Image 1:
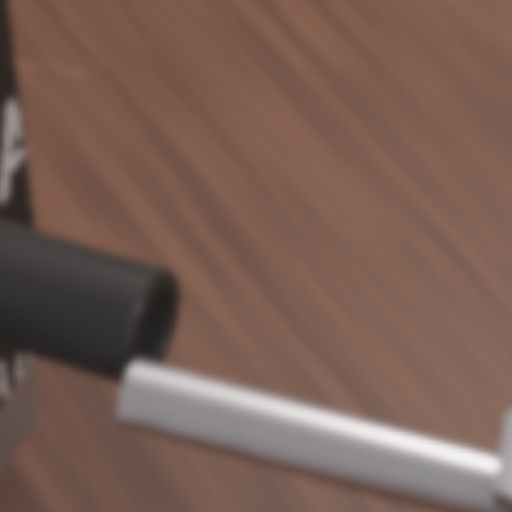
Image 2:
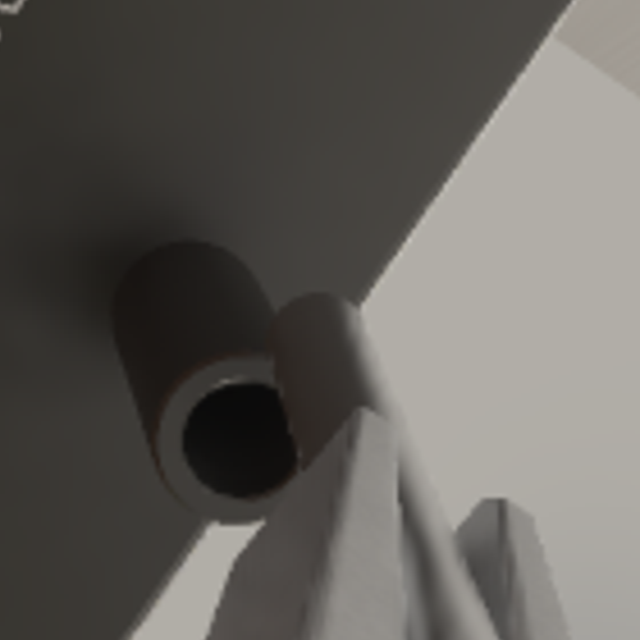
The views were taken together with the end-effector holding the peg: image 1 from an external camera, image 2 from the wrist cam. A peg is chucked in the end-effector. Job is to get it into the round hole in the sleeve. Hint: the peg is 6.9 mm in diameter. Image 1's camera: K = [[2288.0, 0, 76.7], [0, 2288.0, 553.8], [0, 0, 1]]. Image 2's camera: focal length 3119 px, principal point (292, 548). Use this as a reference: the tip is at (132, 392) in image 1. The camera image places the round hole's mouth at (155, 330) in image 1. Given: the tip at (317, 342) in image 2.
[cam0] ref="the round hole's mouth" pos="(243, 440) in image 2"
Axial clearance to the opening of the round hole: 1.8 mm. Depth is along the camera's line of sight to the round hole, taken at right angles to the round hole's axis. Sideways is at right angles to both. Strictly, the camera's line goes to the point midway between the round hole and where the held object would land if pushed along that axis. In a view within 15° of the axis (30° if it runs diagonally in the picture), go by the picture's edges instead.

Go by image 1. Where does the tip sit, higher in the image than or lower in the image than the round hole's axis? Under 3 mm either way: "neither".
Lower
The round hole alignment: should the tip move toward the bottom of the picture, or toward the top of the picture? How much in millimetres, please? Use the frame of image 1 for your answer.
Up, 6.5 mm
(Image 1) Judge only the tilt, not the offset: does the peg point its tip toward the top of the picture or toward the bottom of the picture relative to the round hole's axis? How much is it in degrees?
Down, 3°
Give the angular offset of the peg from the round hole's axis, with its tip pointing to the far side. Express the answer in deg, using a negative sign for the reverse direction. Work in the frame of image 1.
-2
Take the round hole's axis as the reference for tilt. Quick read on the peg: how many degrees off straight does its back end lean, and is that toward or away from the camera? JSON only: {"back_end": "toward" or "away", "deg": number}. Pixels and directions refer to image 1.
{"back_end": "away", "deg": 2}
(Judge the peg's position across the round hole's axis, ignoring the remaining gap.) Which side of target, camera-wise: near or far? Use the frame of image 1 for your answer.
Near.
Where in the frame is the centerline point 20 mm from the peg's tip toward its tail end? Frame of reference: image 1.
(325, 444)
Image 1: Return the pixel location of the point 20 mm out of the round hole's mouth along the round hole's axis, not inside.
(339, 387)
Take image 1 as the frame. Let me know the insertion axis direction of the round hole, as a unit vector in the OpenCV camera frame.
[-0.88, -0.31, 0.35]
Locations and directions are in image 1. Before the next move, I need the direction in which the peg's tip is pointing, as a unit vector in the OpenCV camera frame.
[-0.91, -0.27, 0.32]
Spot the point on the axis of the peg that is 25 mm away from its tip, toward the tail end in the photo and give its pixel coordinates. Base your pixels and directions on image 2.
(359, 459)
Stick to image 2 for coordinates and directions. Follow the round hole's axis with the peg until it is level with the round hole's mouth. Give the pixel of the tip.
(313, 336)
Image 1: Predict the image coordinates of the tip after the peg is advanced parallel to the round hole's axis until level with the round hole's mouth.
(116, 387)
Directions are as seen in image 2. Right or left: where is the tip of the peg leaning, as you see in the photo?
right
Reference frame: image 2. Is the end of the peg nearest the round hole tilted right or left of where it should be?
right
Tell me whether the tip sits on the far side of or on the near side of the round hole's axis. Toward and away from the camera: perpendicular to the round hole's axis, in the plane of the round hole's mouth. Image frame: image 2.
Near side
